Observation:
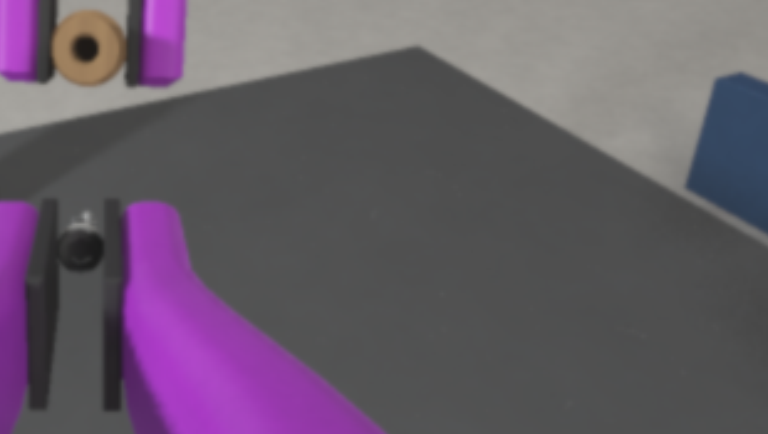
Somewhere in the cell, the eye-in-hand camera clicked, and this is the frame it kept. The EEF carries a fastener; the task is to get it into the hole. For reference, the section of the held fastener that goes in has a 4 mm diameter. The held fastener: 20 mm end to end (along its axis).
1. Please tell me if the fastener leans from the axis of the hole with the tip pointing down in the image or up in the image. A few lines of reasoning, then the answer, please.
Tip at (84, 223)
20 mm back along its center line: (80, 250)
If it were straight, that would be at (79, 259)
The difference has a component of 9.7 px up in the image
At about 7.5 px/mm, that's 9.7 / 7.5 = 1.3 mm
Its rear end leans asin(1.3 / 20) = 4° that way, so its tip points down in the image
Answer: Down
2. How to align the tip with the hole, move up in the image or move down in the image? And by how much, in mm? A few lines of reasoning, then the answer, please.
Tip at (84, 223), hole at (85, 49)
Gap along the axis ≈ 0.3 mm
Pushed straight in, it lands at (85, 223)
Its miss has a component of 173.7 px down in the image
Scale that way ≈ 6.43 px/mm
Offset = 173.7 / 6.43 = 27.0 mm
Answer: 27.0 mm up
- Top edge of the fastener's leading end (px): (84, 210)
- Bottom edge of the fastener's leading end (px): (84, 236)
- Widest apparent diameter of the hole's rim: 28 px
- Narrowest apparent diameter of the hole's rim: 27 px
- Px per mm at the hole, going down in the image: 6.6
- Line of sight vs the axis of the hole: 2°
